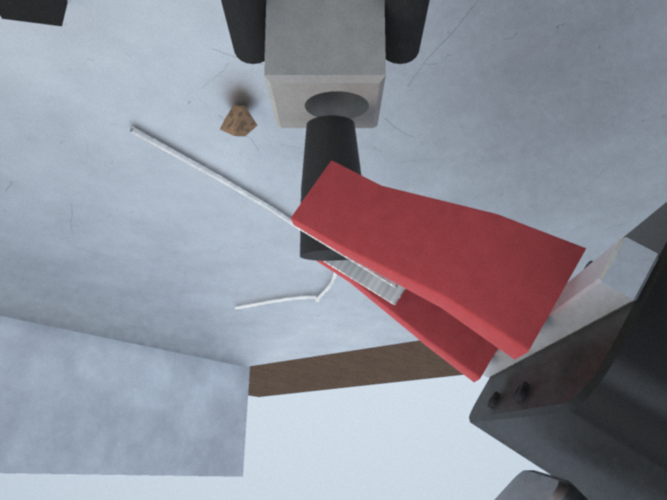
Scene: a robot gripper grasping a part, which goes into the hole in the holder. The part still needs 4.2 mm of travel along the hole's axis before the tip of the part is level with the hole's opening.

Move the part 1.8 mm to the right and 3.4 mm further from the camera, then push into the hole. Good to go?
No. That move goes the wrong way. Shift the part 1.8 mm to the right and 3.4 mm nearer to the camera. Then push it straight in.
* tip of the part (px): (330, 125)
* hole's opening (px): (336, 106)
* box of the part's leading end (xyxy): [306, 115, 354, 134]
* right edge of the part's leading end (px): (354, 124)
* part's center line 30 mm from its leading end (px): (332, 226)
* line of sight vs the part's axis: 68°
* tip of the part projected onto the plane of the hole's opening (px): (330, 111)
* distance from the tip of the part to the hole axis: 3.9 mm
